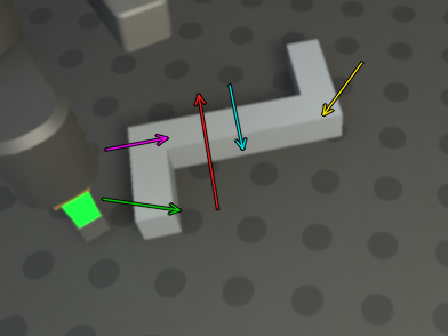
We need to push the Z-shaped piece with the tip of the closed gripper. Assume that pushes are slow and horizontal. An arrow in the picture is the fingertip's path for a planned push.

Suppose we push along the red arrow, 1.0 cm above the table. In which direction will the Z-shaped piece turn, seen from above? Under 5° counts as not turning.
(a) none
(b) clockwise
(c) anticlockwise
b
